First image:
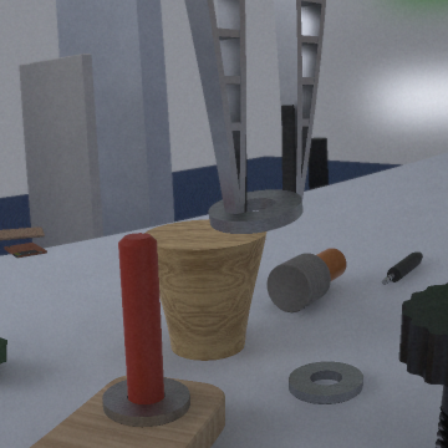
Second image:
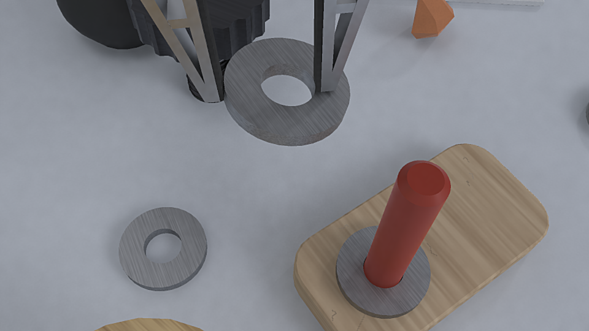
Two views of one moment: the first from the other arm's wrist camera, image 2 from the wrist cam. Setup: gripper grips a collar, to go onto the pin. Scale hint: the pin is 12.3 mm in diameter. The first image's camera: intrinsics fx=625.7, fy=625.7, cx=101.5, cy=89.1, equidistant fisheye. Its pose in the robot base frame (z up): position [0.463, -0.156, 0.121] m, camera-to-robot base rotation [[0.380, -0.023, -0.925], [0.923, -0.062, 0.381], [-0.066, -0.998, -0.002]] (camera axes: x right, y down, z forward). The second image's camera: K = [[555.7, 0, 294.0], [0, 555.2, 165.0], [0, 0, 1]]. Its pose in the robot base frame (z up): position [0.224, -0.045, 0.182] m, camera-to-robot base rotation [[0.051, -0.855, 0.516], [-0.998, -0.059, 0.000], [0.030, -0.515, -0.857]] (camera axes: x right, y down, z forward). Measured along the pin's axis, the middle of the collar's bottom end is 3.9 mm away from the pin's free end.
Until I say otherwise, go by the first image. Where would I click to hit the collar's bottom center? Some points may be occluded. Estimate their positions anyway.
(256,216)

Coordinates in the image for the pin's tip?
(137,236)

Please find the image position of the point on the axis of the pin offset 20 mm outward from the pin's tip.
(133,173)

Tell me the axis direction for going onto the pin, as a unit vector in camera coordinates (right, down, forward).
[0.07, 1.00, 0.00]

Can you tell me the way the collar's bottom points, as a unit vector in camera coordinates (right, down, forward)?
[0.18, 0.98, 0.09]

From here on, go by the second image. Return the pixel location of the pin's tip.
(425,178)

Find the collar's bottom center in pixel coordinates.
(285,95)

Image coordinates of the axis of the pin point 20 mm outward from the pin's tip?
(449,128)

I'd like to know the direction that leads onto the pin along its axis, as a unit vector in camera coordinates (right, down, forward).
[-0.03, 0.51, 0.86]

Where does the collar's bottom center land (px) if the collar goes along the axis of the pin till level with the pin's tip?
(285,105)

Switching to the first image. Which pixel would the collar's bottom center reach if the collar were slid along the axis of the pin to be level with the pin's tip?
(257,229)

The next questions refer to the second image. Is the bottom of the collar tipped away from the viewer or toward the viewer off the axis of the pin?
Toward

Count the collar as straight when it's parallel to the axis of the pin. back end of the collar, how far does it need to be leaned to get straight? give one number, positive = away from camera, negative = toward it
-4°

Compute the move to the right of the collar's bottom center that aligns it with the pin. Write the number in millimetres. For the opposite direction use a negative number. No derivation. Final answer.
35.7

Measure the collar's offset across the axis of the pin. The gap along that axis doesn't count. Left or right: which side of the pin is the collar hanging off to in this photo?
left

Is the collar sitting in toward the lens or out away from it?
out

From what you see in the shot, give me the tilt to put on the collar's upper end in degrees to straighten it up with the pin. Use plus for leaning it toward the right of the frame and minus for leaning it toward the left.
-8°

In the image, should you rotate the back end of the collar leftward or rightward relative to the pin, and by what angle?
Leftward, 8°
